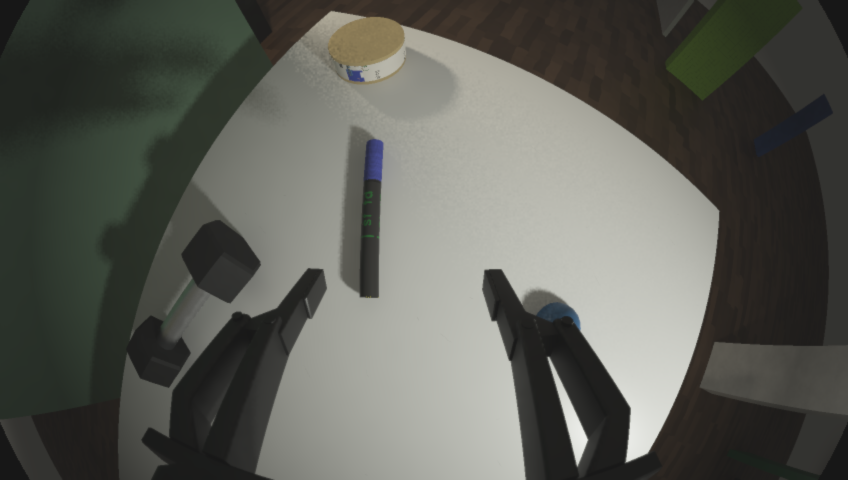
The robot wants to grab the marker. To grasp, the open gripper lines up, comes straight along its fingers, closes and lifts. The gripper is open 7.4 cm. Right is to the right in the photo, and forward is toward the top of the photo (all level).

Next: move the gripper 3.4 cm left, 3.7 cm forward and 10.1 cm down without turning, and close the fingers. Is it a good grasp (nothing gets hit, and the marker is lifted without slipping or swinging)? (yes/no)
yes

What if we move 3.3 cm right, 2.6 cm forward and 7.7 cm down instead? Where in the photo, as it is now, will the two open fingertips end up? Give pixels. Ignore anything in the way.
(406, 250) and (504, 249)

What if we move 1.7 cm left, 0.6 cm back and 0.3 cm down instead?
(297, 290) and (446, 293)
